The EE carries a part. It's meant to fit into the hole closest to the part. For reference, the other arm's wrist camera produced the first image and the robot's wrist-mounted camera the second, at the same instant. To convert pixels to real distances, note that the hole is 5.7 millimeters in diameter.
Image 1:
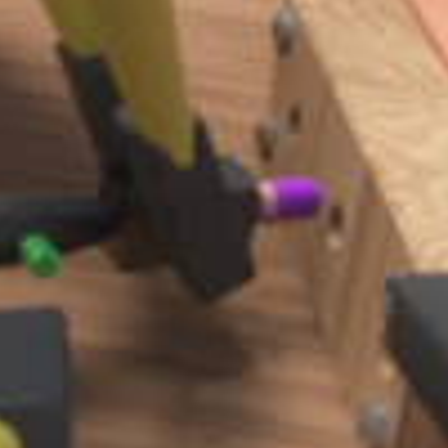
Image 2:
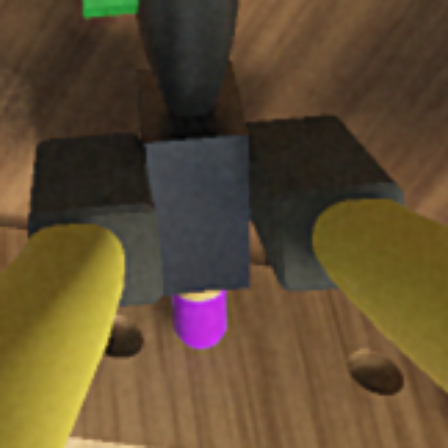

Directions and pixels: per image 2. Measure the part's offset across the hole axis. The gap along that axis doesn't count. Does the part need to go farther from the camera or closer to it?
Closer to the camera, by 4.0 mm.

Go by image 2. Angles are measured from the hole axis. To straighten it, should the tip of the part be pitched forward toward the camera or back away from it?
The tip should be pitched forward toward the camera.

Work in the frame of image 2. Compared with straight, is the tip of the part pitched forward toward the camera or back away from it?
The tip is pitched back away from the camera.

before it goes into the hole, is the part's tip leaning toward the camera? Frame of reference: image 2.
no

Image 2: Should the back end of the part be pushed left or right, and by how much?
Right, 16°

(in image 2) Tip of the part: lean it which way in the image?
Left

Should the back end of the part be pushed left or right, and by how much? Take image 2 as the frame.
Right, 16°

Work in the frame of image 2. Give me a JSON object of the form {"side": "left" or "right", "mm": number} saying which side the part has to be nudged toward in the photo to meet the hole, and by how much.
{"side": "left", "mm": 7.4}
